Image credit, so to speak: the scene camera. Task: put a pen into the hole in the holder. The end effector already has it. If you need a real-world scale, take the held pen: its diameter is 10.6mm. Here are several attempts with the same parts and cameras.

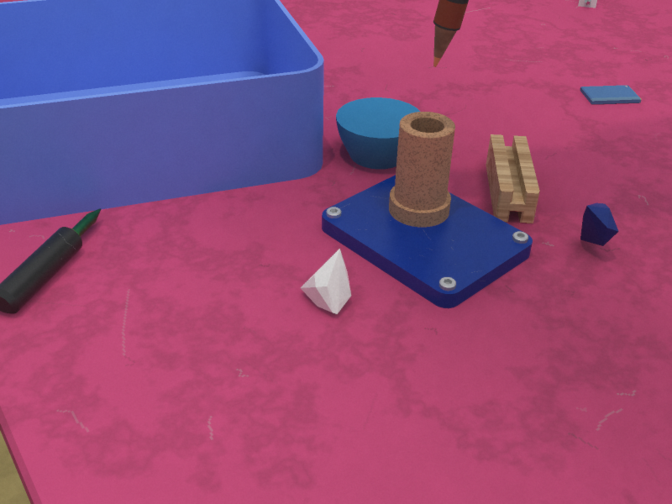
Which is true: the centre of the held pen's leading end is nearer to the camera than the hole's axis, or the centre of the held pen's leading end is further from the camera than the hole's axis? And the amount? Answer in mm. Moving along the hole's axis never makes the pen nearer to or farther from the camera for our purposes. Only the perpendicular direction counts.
3.0 mm nearer

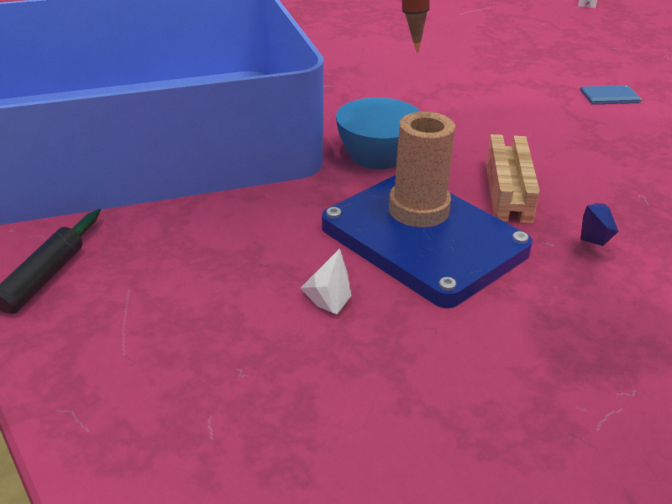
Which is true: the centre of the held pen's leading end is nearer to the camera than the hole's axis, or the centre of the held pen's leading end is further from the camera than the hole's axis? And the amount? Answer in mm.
4.8 mm further

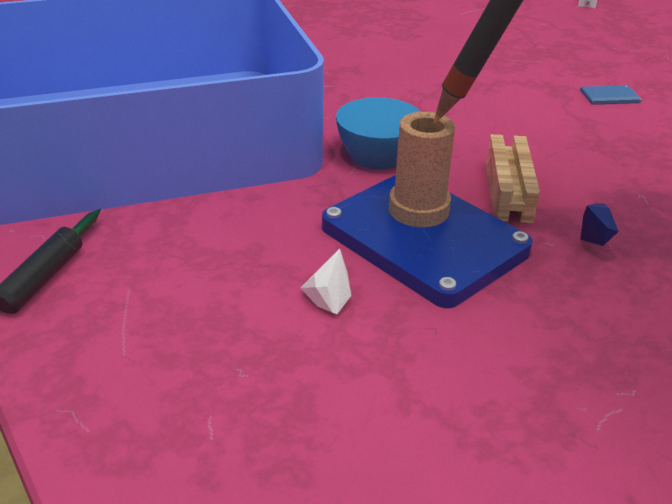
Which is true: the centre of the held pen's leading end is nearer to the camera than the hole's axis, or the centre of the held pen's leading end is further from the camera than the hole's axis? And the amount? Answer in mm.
0.9 mm nearer

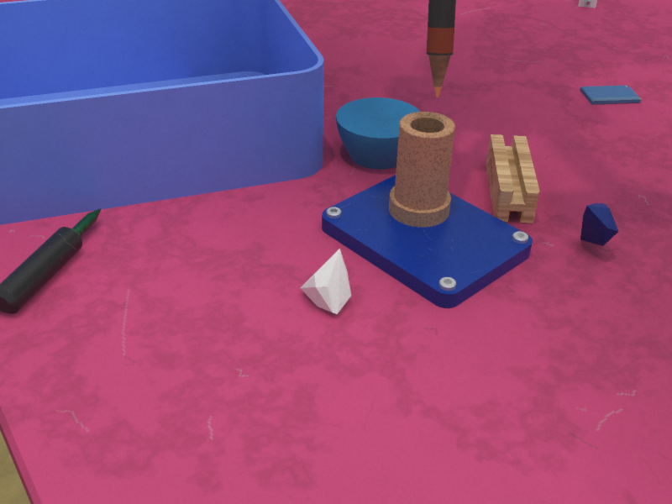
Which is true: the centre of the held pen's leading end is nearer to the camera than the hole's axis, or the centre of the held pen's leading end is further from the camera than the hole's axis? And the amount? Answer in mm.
0.8 mm further

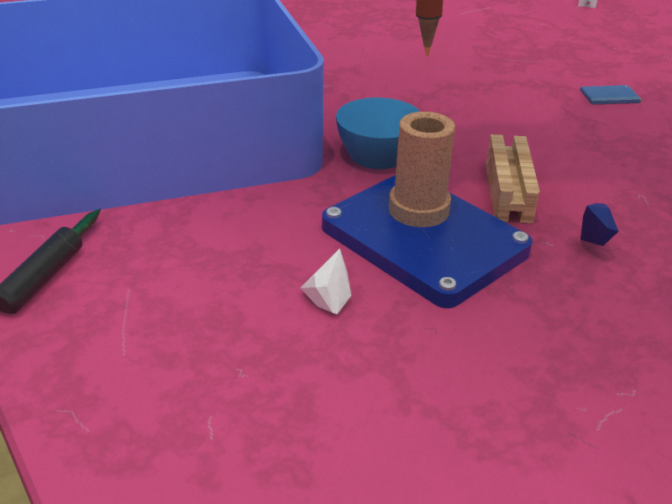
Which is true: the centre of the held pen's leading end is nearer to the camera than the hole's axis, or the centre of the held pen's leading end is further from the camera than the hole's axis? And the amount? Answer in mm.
15.5 mm further

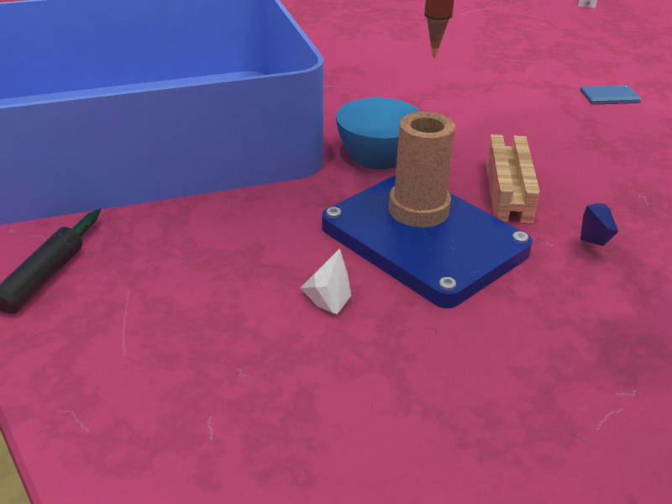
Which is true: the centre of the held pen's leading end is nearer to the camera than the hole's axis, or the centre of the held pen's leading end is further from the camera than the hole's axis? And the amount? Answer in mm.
0.0 mm

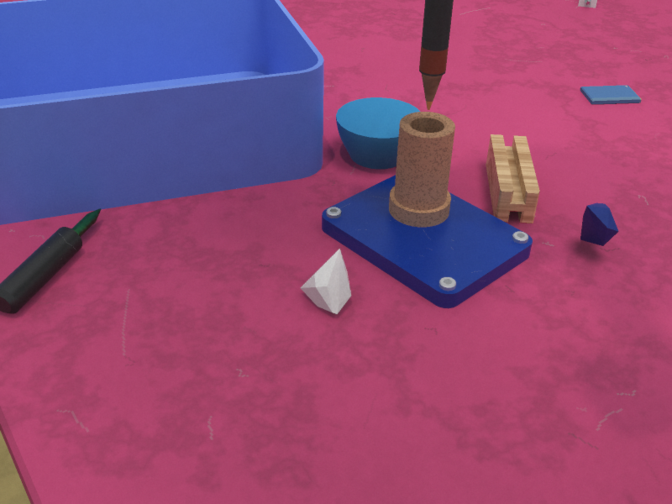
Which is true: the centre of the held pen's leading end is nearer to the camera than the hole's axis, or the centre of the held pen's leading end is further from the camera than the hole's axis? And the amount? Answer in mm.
1.1 mm further

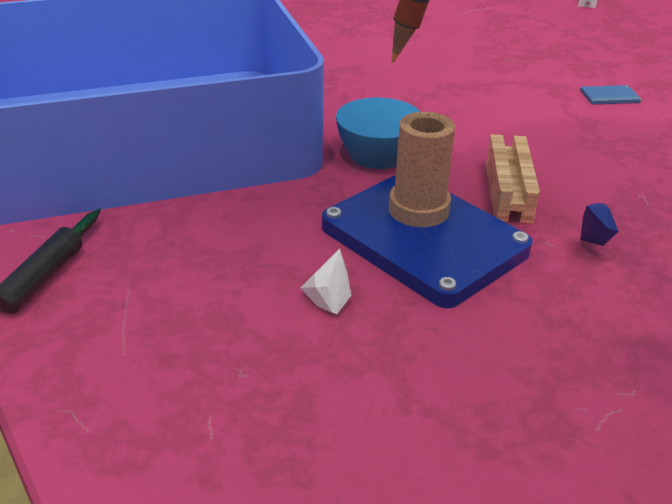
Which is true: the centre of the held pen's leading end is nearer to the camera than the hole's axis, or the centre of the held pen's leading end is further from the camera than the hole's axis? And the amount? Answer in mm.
3.3 mm nearer
